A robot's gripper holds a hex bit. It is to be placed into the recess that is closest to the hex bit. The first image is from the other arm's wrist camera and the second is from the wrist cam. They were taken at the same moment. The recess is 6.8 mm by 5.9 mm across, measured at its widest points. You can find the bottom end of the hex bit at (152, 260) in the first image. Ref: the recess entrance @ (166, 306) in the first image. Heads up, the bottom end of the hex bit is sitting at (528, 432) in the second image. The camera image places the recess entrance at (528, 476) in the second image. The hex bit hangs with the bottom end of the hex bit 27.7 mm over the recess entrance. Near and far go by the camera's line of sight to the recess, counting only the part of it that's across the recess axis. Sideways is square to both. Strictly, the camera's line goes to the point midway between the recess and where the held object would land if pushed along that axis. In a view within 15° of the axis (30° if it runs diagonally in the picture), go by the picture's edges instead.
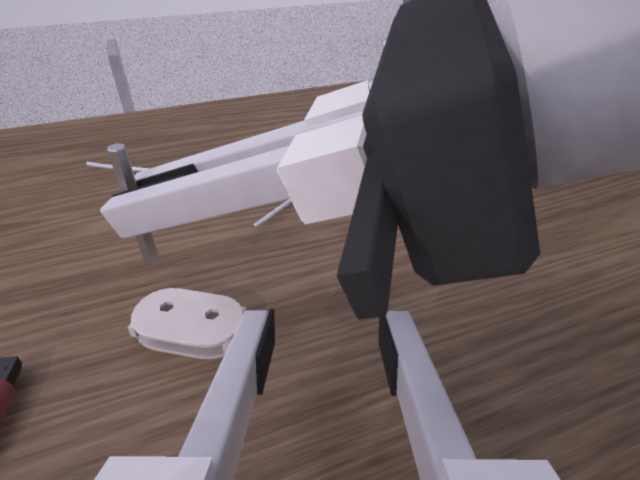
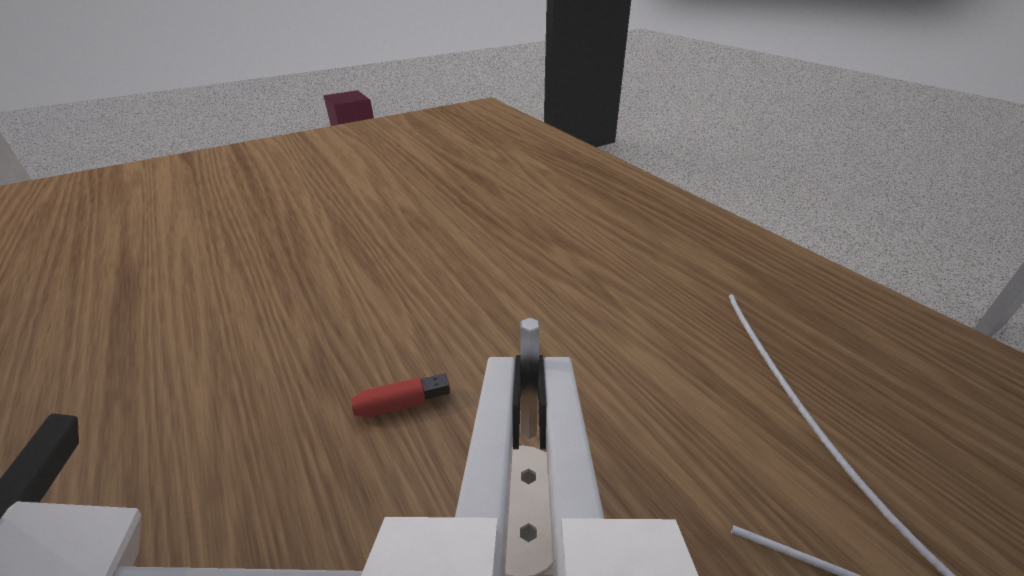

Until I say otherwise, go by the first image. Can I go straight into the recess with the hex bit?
Yes. It's lined up and straight, so push it straight in.
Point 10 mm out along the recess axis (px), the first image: (161, 290)
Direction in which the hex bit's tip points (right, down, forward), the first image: [0.00, 0.77, 0.63]
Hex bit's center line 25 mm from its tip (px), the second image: (529, 384)
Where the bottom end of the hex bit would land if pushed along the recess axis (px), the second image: (528, 476)
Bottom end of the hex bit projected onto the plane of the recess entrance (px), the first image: (166, 306)
